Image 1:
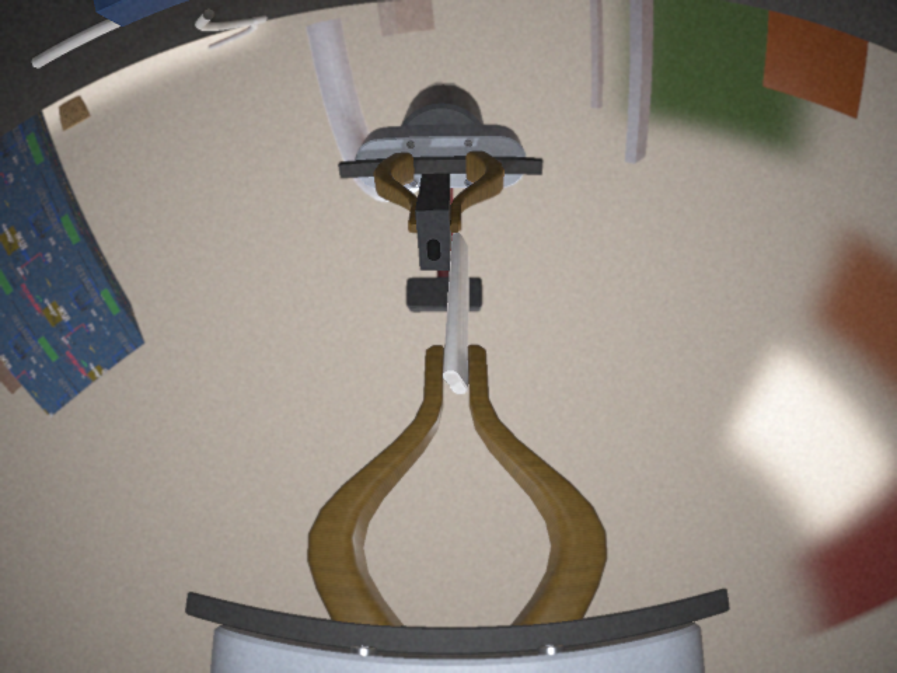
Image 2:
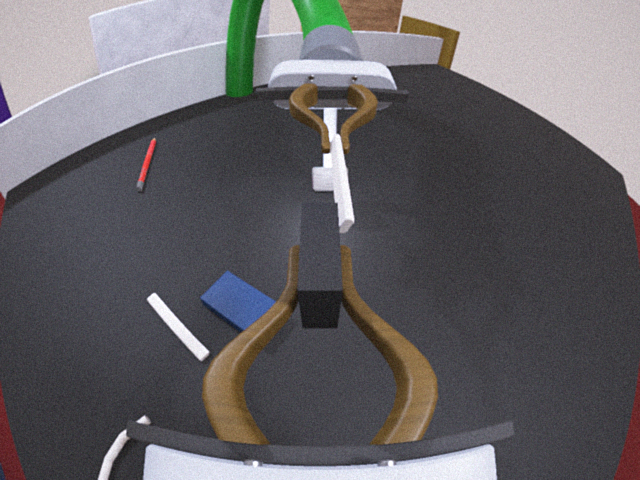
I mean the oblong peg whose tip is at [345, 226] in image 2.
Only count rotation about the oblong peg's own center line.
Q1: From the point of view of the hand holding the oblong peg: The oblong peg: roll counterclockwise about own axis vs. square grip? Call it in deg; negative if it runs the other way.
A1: +27

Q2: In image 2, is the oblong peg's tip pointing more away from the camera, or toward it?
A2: toward

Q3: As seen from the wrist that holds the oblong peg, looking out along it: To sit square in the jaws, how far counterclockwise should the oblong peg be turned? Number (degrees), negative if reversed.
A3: -27

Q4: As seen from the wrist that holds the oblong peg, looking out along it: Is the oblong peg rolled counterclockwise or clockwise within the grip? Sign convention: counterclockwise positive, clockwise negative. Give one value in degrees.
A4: +27
